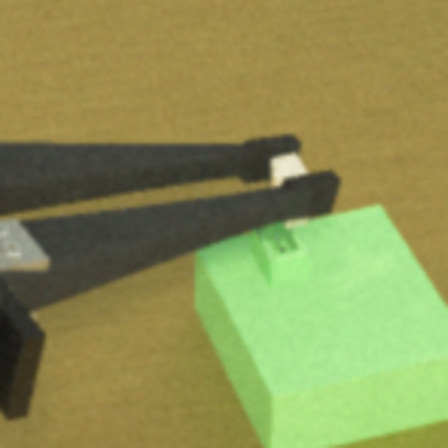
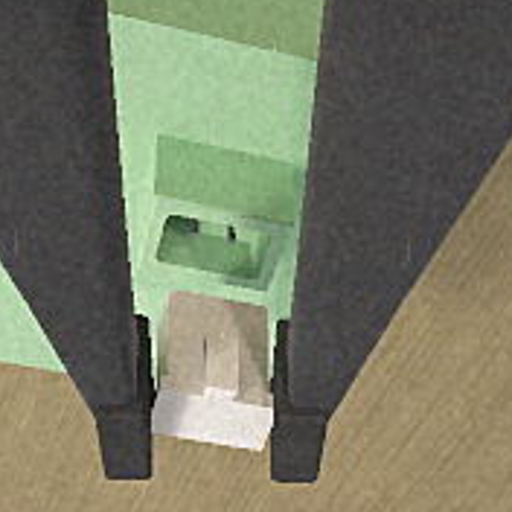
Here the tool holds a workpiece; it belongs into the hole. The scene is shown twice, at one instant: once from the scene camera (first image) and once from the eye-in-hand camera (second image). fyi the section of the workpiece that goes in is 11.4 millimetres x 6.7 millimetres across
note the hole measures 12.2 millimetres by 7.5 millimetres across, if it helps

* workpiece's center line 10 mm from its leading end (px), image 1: [291, 185]
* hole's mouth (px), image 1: [280, 238]
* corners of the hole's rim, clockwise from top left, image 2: [167, 212], [273, 234], [256, 281], [153, 261]
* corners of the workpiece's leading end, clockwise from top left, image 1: [271, 203], [293, 198], [309, 224], [286, 229]
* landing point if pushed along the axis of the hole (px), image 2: [213, 267]
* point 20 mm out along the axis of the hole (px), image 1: [282, 182]
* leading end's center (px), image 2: [212, 316]

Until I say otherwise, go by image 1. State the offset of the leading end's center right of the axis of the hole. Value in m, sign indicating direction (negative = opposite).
0.0024

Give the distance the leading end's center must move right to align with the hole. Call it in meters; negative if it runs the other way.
-0.0024

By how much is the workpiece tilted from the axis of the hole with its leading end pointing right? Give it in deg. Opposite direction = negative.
0
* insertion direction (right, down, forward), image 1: [0.07, 0.80, 0.59]
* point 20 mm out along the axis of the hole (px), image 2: [212, 382]
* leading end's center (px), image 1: [289, 213]

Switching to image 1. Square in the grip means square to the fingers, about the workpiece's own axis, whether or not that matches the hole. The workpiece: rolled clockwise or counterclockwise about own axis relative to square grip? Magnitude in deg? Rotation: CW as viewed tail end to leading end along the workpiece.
13° clockwise

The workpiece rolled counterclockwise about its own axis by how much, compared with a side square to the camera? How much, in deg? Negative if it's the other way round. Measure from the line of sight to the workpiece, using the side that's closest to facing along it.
23
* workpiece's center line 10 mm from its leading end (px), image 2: [212, 383]

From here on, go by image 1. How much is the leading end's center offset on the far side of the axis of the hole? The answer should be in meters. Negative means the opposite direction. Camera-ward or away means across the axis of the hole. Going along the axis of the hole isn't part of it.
0.0017

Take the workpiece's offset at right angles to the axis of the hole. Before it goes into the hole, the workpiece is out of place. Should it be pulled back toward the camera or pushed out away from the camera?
Pulled back
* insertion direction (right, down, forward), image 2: [-0.03, -0.85, 0.53]
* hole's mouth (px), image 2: [213, 247]
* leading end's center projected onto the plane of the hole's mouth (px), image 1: [289, 234]
